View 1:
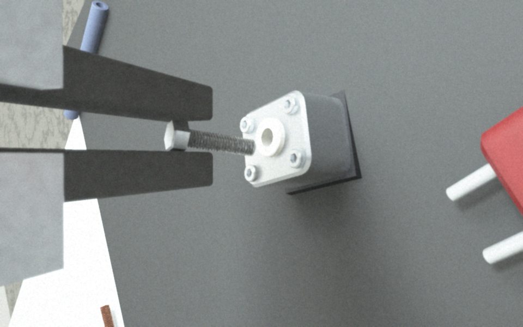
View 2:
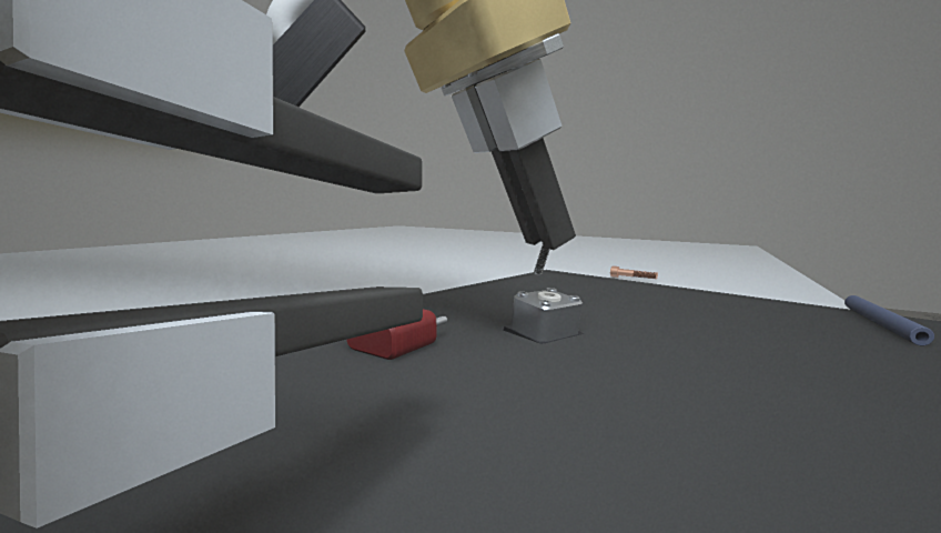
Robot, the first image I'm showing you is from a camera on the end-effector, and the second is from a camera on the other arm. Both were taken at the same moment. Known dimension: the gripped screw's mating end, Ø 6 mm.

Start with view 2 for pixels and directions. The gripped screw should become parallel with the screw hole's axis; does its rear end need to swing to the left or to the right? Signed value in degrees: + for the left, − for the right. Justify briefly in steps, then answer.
Tip at [537, 273]
10 mm back along its center line: [542, 258]
If it were straight, that would be at [539, 258]
The difference has a component of 3.0 px to the right
At about 1.65 px/mm, that's 3.0 / 1.65 = 1.8 mm
Its rear end leans asin(1.8 / 10) = 10° that way, so its tip points to the left
Final answer: 10
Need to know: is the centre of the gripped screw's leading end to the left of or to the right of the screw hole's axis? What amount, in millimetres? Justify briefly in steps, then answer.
Tip at [537, 273], screw hole at [549, 294]
Gap along the axis ≈ 12.3 mm
Pushed straight in, it lands at [535, 292]
Its miss has a component of 14.4 px to the left
Scale that way ≈ 1.63 px/mm
Offset = 14.4 / 1.63 = 8.8 mm
Final answer: 8.8 mm left
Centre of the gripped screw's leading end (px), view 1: [252, 148]
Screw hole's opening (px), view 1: [267, 137]
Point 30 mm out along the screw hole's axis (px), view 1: [195, 130]
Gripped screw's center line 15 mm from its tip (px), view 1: [211, 141]
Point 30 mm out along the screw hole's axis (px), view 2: [555, 247]
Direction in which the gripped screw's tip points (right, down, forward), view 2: [-0.27, 0.94, 0.21]
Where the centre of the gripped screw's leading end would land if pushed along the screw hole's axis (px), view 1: [279, 150]
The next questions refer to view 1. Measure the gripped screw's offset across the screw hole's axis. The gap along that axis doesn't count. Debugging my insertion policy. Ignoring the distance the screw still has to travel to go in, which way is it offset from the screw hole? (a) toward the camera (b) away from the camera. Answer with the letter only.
a
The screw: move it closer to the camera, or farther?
Farther
